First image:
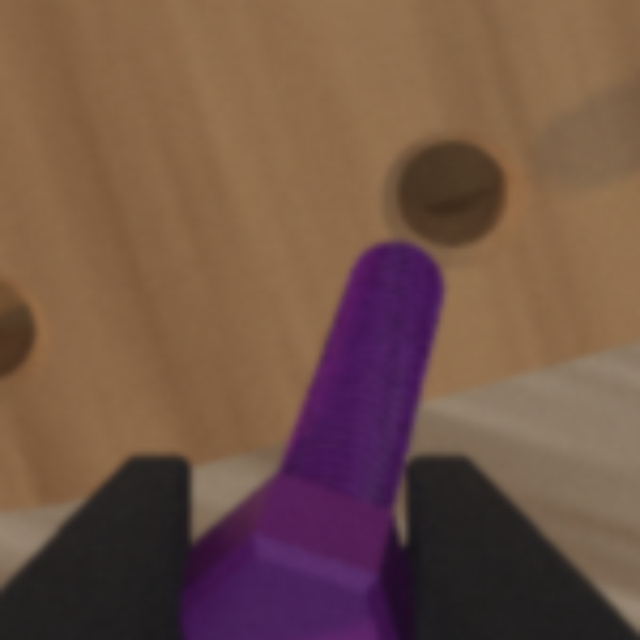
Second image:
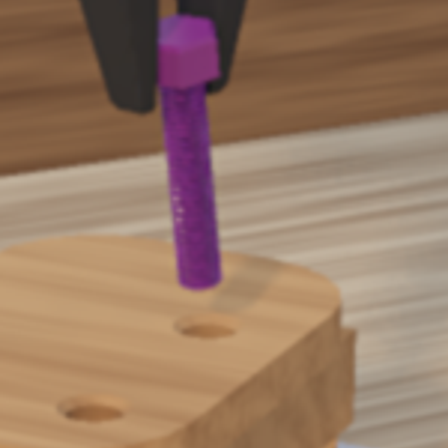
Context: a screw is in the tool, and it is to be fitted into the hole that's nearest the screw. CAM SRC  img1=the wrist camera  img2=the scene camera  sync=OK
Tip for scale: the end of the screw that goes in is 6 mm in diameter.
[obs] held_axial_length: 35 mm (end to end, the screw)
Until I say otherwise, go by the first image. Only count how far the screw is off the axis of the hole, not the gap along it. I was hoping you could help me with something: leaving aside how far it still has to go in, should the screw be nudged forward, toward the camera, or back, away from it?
forward
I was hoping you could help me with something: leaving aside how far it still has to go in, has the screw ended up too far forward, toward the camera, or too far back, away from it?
back
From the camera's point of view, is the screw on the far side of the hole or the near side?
The far side
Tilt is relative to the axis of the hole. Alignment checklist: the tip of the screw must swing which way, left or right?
left
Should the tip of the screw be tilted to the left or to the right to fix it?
The tip should be tilted to the left.
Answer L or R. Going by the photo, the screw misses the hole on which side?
L
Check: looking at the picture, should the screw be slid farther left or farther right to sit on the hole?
Farther right
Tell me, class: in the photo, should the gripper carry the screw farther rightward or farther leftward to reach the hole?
It should carry it farther rightward.
